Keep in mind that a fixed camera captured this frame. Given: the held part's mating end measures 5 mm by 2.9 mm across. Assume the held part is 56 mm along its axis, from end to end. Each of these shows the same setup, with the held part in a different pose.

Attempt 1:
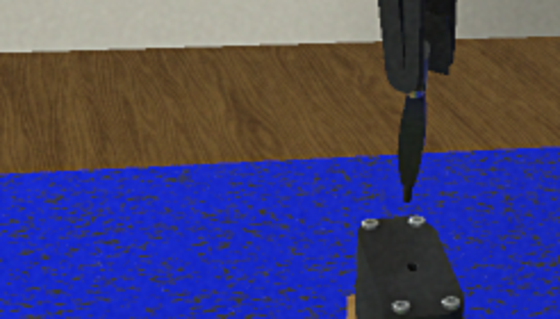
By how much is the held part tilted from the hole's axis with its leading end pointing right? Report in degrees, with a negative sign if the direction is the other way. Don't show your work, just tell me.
-1

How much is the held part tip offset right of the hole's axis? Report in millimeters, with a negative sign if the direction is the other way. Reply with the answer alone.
-2.9

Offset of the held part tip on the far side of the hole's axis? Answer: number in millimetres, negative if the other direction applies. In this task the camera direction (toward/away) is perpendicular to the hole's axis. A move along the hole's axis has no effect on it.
-0.6
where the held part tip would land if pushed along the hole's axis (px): (403, 267)

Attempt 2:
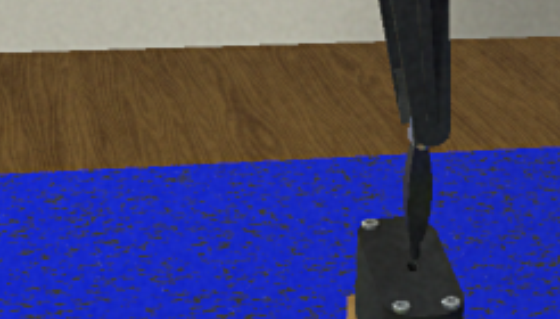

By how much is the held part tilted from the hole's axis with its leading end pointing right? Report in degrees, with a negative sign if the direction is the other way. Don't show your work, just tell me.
0

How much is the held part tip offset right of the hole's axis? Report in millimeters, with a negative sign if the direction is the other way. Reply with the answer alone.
0.4

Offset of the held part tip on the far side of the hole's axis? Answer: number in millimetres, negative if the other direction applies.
4.1
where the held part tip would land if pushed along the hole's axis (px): (414, 260)

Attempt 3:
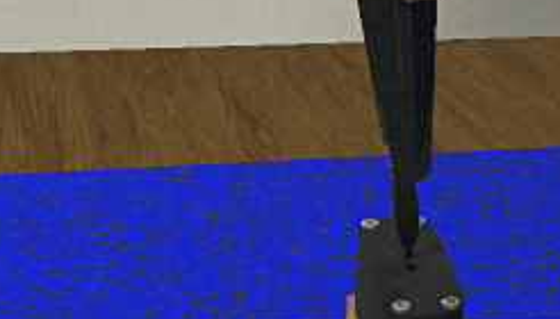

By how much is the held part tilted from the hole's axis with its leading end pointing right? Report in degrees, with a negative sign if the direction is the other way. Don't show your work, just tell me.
5

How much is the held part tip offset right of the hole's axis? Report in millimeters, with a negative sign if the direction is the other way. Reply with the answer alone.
-1.6

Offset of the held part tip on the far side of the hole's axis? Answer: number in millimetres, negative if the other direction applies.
3.8
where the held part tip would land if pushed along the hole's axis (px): (408, 260)

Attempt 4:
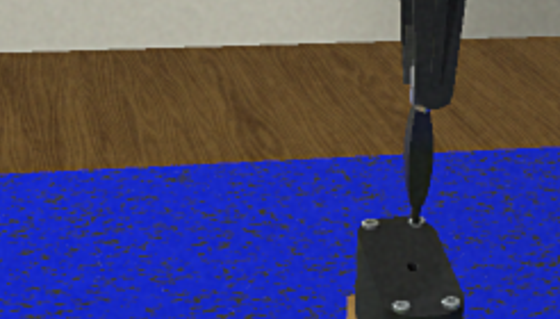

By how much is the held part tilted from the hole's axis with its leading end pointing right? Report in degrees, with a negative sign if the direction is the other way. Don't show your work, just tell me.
0

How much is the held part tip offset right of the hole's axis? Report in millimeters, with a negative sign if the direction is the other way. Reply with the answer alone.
0.0

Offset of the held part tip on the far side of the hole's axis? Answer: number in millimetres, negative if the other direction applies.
0.0
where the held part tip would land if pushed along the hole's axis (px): (412, 266)

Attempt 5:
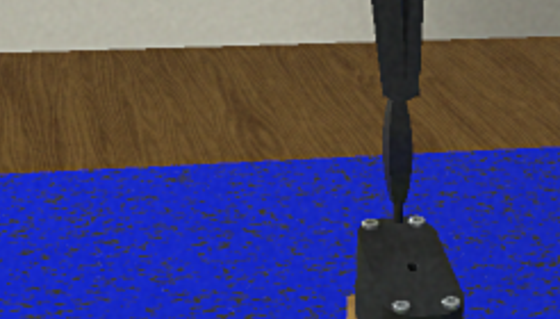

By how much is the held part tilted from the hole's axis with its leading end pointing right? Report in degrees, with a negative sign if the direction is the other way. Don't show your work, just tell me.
3

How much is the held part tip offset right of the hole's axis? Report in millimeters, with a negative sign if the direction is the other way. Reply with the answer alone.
-5.6

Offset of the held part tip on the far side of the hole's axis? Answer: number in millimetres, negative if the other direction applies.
5.3
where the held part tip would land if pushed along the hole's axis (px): (396, 257)

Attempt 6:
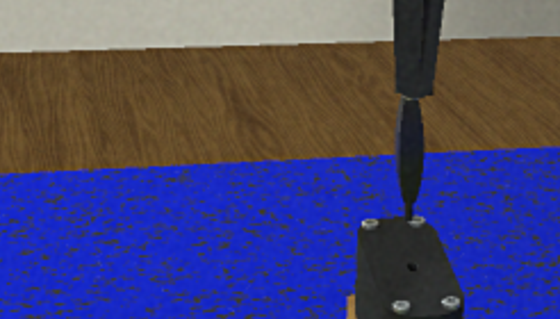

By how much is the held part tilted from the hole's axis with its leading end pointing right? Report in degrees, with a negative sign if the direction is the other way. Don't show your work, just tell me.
2

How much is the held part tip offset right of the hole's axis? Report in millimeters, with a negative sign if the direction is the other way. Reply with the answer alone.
-2.1

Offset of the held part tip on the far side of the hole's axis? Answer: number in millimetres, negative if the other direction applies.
-6.5
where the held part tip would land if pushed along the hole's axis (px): (405, 276)

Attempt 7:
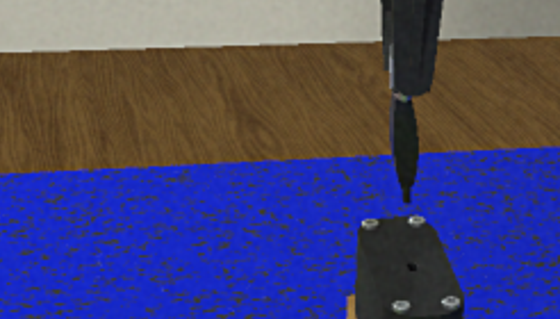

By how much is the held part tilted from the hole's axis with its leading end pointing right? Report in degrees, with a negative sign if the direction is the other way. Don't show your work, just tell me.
4

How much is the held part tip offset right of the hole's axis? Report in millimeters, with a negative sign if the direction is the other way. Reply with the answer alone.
-3.1
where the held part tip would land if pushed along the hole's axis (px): (403, 266)
